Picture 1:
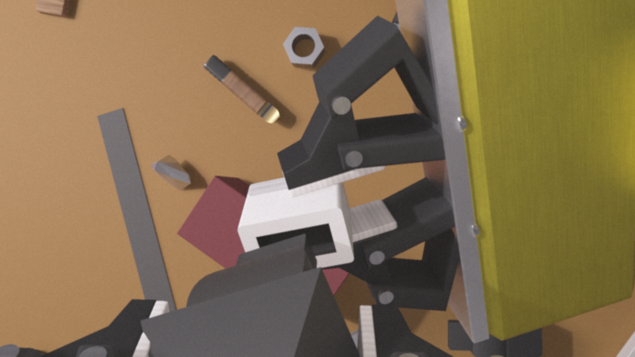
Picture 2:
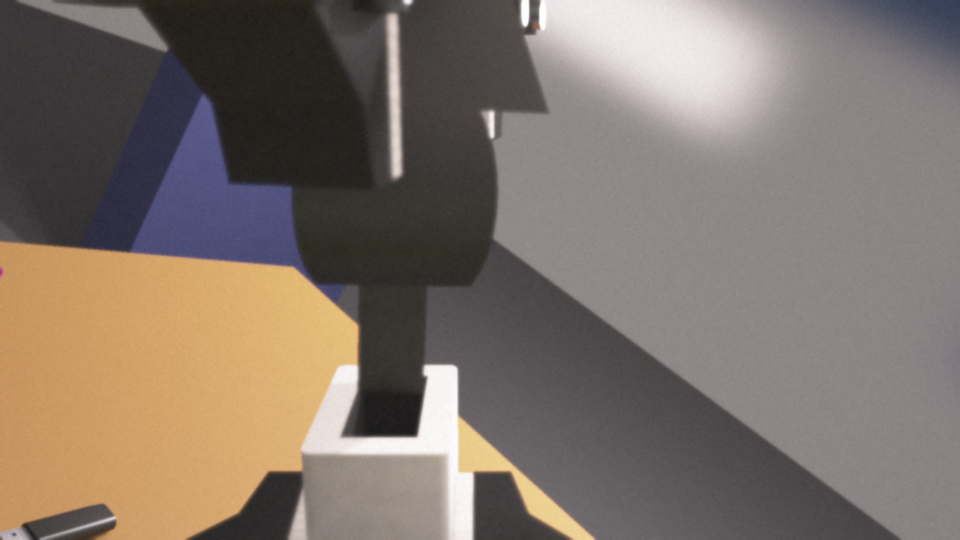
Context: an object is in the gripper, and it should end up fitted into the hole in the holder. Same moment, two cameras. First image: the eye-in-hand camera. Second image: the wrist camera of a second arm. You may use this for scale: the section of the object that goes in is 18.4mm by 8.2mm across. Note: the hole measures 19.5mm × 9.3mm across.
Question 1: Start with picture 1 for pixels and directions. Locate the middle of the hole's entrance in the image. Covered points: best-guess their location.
(296, 244)
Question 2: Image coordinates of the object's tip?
(278, 255)
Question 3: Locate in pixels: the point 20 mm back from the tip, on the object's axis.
(269, 305)
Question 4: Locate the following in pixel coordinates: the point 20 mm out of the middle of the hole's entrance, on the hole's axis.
(291, 294)
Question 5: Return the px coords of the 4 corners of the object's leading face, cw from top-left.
(241, 253), (304, 233), (315, 258), (253, 277)
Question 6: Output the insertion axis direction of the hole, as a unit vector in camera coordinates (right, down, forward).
[0.02, -0.46, 0.89]
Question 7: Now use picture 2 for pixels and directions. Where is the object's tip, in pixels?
(389, 367)
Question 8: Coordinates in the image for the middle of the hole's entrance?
(387, 403)
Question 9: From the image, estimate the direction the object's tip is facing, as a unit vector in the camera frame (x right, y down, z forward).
[-0.05, 0.97, 0.25]
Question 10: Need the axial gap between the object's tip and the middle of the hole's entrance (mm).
3.2
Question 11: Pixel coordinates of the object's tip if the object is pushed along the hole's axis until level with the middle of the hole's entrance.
(389, 389)
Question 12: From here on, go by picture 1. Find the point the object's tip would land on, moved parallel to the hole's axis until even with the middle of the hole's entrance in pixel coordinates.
(279, 248)
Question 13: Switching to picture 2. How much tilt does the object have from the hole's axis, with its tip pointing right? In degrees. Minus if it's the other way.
-3
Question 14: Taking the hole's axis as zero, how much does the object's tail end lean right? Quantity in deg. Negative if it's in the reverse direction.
3
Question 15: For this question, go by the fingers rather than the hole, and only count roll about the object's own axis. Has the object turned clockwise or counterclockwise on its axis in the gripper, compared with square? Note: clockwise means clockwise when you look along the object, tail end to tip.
counterclockwise
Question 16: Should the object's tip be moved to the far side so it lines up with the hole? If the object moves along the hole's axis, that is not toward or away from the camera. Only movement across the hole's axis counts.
no
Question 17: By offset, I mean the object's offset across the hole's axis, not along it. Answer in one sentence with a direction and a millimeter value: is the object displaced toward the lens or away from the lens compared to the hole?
It is displaced 4.7 mm away from the lens.
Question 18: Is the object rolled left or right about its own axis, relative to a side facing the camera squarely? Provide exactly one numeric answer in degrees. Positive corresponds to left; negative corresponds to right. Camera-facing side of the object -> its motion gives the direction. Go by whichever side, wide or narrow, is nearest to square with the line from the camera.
-2
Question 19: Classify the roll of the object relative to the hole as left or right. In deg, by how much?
7° right
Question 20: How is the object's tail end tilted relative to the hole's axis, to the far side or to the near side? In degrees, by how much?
0°
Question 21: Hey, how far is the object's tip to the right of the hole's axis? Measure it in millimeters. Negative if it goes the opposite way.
0.3
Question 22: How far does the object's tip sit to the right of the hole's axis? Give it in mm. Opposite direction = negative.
0.3
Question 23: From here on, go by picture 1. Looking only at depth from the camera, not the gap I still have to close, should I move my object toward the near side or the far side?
Toward the near side.
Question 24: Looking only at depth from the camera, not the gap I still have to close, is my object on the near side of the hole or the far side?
It's on the far side.
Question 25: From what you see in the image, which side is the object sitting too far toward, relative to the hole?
The left
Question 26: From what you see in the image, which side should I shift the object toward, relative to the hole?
The right
